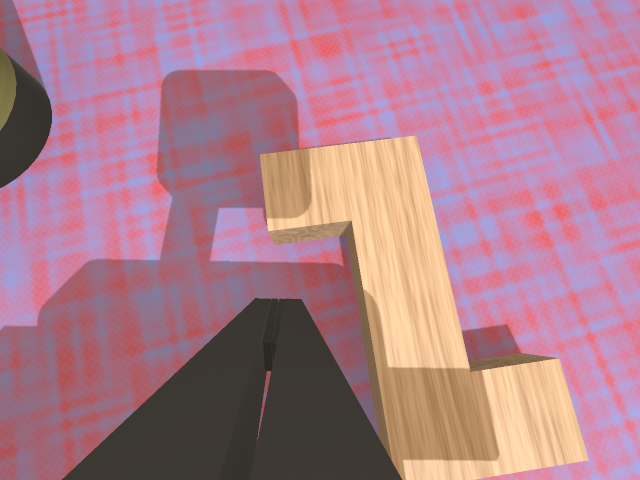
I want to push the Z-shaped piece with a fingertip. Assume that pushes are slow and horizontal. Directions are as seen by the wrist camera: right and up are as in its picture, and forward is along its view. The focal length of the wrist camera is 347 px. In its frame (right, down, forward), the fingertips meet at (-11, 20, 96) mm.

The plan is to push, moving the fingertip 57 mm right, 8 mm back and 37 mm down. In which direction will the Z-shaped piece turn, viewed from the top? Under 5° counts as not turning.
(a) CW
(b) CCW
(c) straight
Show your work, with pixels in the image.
The push goes from (279, 312) to (502, 465).
In the image, it goes mostly right.
The center of mass is at (400, 295).
The push's line passes below the center of mass.
Pushing right, below the center of mass, turns it counterclockwise.
Answer: b

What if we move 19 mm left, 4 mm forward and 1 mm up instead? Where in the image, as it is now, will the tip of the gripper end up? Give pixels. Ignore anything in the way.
(214, 303)

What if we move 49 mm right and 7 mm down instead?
(456, 337)

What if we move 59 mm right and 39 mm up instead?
(494, 169)
